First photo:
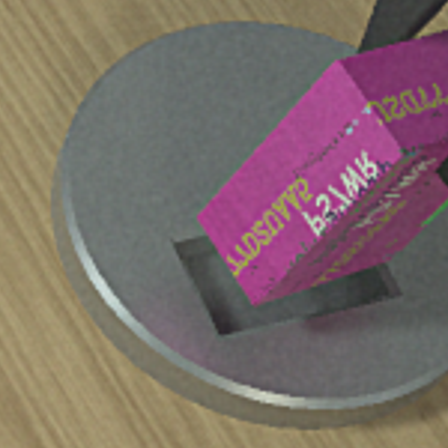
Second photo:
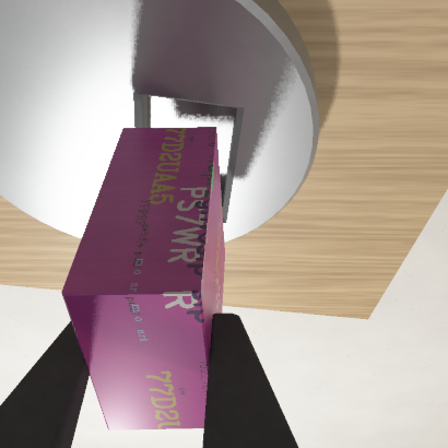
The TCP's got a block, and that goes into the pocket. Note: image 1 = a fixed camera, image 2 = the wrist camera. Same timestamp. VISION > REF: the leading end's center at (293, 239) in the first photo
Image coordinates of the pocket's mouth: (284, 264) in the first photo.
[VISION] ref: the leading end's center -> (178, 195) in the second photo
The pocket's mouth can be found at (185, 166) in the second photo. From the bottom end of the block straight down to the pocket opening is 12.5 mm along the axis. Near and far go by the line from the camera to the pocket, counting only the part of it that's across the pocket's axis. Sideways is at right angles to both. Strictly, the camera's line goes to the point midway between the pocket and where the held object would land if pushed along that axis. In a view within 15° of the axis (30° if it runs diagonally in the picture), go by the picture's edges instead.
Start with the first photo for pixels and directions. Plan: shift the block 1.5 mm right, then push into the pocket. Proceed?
No. Tilt the block's back end 8° left and 10° toward the camera, pivoting on its leading end. Twist it 9° clockwise, as seen from its back end. Then make that move, and push it straight in.
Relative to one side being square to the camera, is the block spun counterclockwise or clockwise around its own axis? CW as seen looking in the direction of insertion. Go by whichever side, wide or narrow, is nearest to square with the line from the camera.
Clockwise
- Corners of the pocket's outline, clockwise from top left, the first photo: (177, 238), (345, 198), (393, 290), (221, 333)
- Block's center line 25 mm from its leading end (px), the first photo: (343, 188)
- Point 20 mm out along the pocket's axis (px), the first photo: (308, 227)
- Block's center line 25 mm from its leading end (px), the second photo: (170, 244)
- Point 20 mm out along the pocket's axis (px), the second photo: (179, 210)
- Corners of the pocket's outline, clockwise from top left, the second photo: (140, 98), (237, 112), (221, 219), (143, 210)
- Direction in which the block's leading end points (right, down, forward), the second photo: [-0.02, -0.66, 0.75]
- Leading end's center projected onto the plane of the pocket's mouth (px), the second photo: (182, 168)
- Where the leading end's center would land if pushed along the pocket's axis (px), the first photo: (279, 262)
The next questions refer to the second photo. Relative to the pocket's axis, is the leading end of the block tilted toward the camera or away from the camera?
Away
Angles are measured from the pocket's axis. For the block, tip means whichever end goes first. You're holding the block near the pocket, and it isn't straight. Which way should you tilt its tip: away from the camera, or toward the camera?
toward
